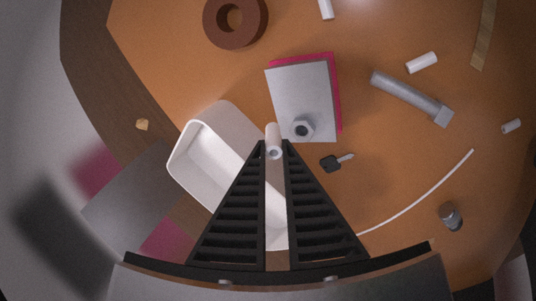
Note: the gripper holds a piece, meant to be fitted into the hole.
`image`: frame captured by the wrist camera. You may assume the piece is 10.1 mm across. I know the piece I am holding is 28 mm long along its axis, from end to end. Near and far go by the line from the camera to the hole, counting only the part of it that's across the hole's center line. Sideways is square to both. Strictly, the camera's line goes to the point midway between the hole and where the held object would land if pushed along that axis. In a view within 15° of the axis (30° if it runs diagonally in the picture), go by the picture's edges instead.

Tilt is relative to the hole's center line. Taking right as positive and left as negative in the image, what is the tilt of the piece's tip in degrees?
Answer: -19°

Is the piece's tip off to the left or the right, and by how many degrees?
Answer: The left, 19°

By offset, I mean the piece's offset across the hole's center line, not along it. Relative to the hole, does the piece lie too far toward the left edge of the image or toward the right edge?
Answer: It lies too far toward the left edge.

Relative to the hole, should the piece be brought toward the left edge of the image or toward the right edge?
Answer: It should be brought toward the right edge.

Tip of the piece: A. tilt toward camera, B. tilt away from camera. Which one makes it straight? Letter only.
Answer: A

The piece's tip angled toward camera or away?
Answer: away

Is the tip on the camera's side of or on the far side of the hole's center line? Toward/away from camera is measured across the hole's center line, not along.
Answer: Camera's side

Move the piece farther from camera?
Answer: Yes
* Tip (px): (272, 128)
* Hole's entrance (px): (301, 131)
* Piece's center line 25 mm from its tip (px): (273, 149)
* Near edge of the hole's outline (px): (304, 127)
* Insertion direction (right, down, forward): [0.36, -0.54, 0.76]
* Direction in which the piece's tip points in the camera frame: [-0.01, -0.56, 0.83]
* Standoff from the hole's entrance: 28 mm
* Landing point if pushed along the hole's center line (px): (284, 112)
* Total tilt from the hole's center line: 22°
